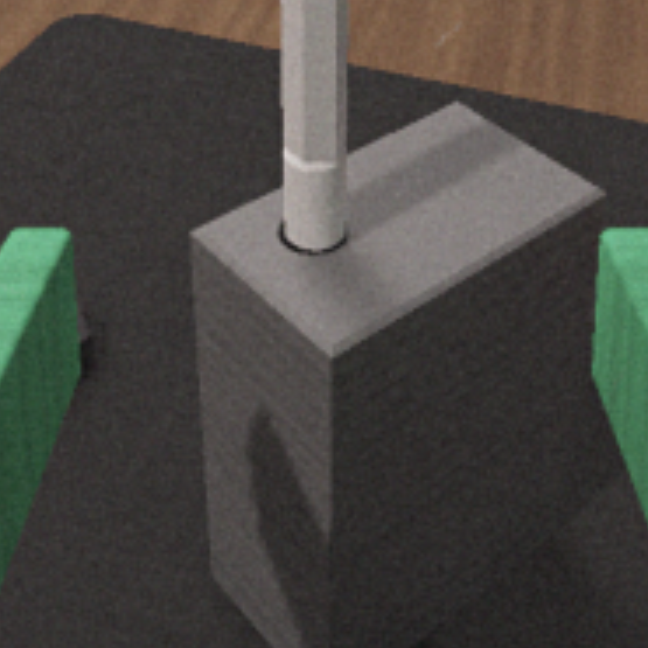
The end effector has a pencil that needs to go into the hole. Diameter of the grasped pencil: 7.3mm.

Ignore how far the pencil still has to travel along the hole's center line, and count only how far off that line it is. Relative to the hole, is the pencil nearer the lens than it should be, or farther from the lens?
Nearer
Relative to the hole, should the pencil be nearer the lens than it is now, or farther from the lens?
Farther
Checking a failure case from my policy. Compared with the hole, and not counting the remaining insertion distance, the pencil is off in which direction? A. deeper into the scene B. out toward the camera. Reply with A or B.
B
